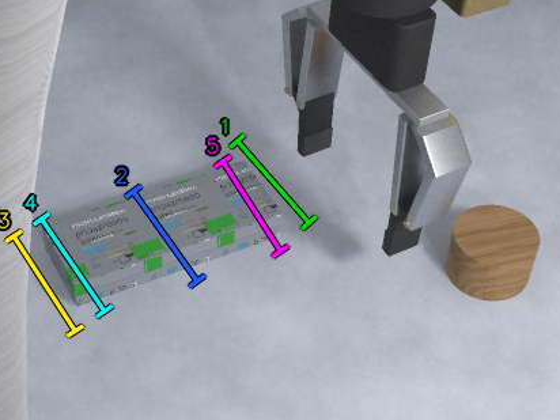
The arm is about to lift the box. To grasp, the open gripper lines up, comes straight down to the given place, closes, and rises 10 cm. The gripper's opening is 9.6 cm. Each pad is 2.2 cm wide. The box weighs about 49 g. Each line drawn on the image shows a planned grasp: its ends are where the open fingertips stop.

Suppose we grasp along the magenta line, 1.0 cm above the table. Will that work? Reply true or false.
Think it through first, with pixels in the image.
Open fingertips: [222, 161] and [280, 251]
Way in: clear.
The fingers overlap it by 1.2 cm from their tips.
Width at the pads: 5.7 cm
Once gripped, the pads press on it head-on.
Weight: about 49 g
Center of mass: [163, 231], 6.8 cm horizontally from the middle of where it's gripped
The pads can hold that.
Answer: true
